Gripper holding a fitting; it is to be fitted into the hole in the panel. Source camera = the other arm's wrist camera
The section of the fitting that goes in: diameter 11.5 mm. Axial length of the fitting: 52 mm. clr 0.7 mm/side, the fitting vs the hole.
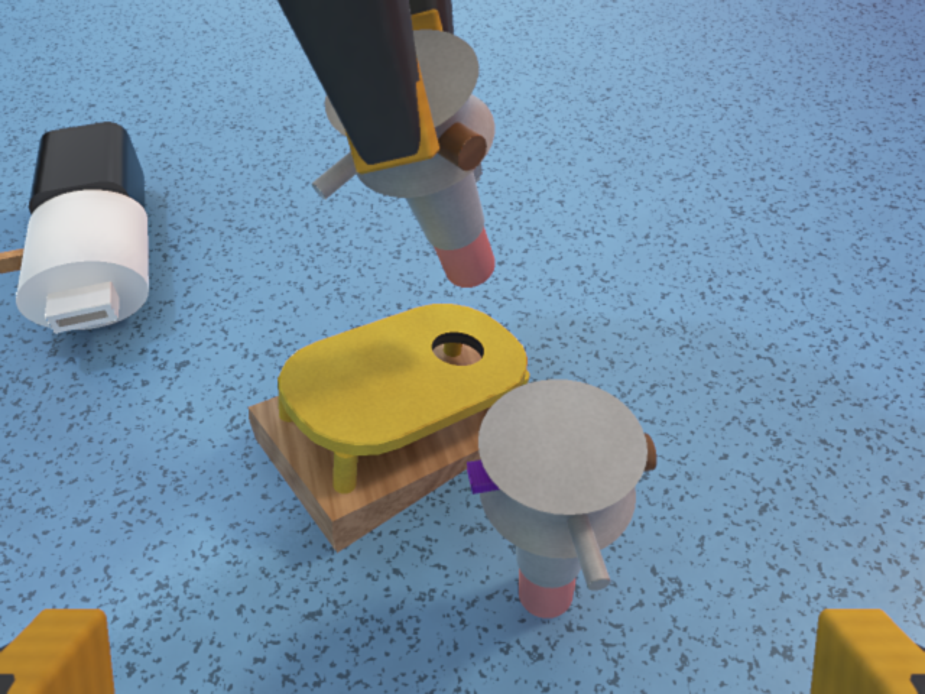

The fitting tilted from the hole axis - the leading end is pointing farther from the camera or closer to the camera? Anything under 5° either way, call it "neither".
Farther

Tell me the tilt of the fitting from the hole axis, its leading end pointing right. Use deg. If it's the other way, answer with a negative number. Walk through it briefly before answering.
Leading end at (470, 267)
30 mm back along its center line: (435, 174)
If it were straight, that would be at (490, 141)
The difference has a component of 48.4 px left
At about 5.14 px/mm, that's 48.4 / 5.14 = 9.4 mm
Its tail end leans asin(9.4 / 30) = 18° that way, so its leading end points right
Answer: +18

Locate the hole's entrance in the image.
(457, 348)

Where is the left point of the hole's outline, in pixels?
(431, 344)

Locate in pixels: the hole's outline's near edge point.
(455, 365)

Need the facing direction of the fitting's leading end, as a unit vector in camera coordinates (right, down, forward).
[0.23, 0.50, 0.83]

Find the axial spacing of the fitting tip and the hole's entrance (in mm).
23.4 mm

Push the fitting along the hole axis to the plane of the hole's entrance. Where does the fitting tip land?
(457, 348)
